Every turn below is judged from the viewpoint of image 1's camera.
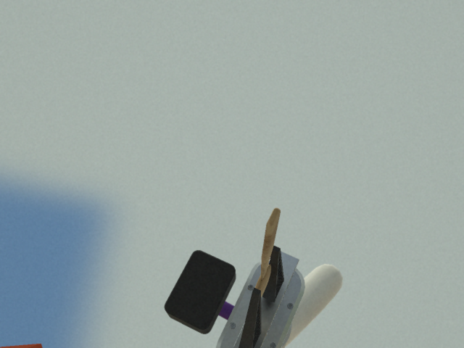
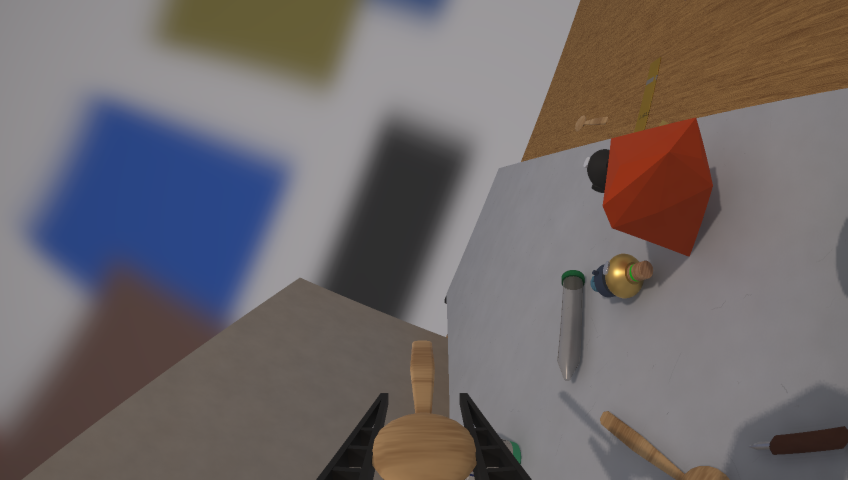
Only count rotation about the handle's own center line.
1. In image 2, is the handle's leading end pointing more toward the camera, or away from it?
away
